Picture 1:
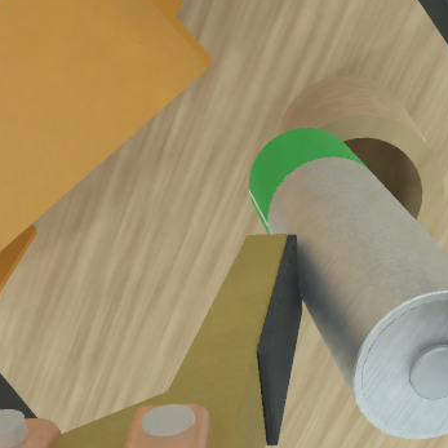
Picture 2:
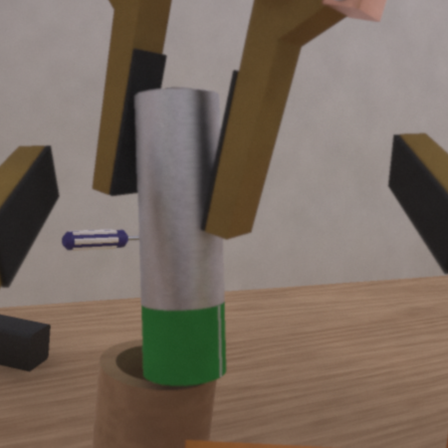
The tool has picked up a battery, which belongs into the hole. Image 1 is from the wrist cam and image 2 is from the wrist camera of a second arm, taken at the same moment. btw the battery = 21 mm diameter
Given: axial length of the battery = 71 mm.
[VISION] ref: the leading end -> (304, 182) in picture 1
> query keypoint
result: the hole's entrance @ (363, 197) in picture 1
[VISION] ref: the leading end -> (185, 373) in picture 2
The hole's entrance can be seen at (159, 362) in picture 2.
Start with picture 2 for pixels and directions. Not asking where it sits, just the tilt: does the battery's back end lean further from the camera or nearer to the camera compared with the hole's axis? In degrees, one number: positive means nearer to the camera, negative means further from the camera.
-8

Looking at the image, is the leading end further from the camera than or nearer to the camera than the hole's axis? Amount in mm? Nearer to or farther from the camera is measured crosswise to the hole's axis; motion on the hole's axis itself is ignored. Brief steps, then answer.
Picture 2: leading end at (185, 373), hole at (159, 362)
Picture 1: leading end at (304, 182), hole at (363, 197)
Let g be the gap along the axis, d the offset away from picture 2's camera, and s the offset to the right in picture 2
s ≈ 6.9 mm
In picture 2 it looks -2.1 mm out along the axis: 0.91 g + 0.41 d - 0.01 s = -2.1
In picture 1 it looks -6.1 mm out along the axis: 0.34 g + 0.9 d + 0.29 s = -6.1
Solving: g = 2.2 mm, d = -9.8 mm
=> Nearer, 9.8 mm

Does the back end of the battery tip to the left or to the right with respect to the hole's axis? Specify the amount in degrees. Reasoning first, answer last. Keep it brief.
Leading end at (185, 373)
50 mm back along its center line: (179, 175)
If it were straight, that would be at (206, 177)
The difference has a component of 27.2 px to the left
At about 4.09 px/mm, that's 27.2 / 4.09 = 6.7 mm
Its back end leans asin(6.7 / 50) = 8° that way, so its leading end points to the right
=> Left, 8°
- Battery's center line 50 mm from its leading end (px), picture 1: (385, 298)
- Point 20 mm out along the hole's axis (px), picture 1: (375, 234)
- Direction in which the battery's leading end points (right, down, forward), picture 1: [-0.31, -0.47, 0.83]
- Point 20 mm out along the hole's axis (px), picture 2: (166, 291)
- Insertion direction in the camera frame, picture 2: [-0.11, 0.98, 0.16]
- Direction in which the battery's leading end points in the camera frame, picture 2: [0.03, 1.00, 0.03]
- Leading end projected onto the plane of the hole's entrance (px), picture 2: (184, 381)
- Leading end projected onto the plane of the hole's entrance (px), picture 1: (303, 178)
